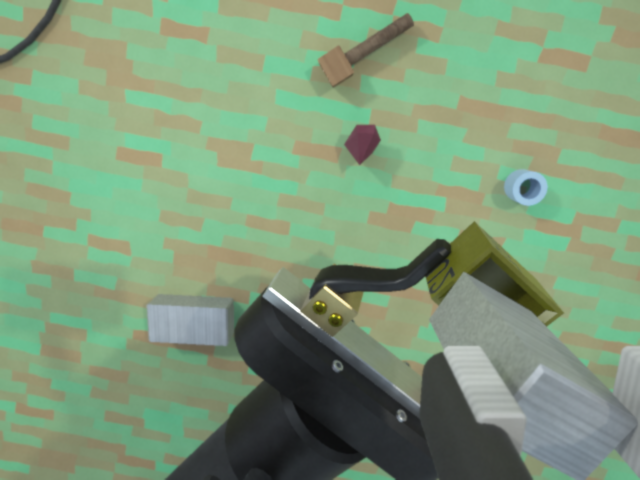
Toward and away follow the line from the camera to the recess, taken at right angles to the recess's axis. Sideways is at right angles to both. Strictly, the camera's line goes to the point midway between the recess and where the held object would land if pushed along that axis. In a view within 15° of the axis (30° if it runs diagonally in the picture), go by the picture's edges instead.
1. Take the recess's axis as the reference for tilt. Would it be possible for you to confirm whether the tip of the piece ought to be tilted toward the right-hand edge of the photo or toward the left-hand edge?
It ought to be tilted toward the right-hand edge.

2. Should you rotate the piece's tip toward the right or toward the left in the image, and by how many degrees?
Toward the right, 7°

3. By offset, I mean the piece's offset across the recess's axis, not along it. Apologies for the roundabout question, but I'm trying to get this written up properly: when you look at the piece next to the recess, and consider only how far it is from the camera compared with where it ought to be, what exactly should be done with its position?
Move it farther from the camera

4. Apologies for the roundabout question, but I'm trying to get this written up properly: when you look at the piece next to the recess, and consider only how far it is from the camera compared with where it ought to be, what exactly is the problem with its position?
It's too close to the camera

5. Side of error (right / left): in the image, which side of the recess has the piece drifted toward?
Left

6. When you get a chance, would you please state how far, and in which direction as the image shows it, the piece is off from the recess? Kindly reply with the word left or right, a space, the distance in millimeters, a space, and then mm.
left 6.1 mm

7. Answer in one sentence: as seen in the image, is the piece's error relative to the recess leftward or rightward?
Its error is leftward.

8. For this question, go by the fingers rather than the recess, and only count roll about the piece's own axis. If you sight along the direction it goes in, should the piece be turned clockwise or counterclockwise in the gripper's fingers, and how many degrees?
Counterclockwise, 31 degrees

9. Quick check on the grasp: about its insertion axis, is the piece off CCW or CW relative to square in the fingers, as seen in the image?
CW

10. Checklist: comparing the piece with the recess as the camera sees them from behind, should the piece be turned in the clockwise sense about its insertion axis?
Yes
